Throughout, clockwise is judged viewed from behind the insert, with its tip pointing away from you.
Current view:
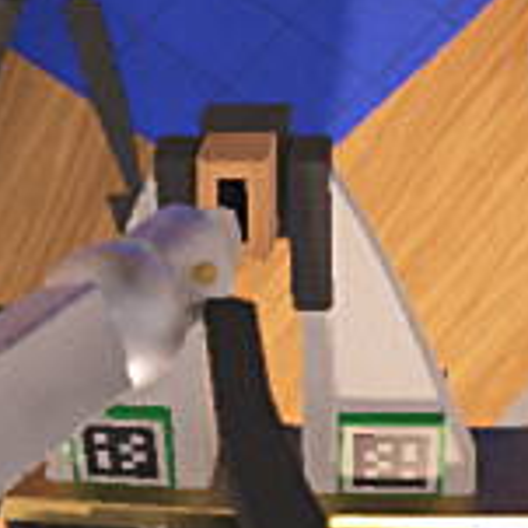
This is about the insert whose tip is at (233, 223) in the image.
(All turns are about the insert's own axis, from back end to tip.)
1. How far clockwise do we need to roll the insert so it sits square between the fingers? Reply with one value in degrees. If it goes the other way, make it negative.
21

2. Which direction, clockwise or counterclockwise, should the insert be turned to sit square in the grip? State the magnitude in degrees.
clockwise, 21 degrees
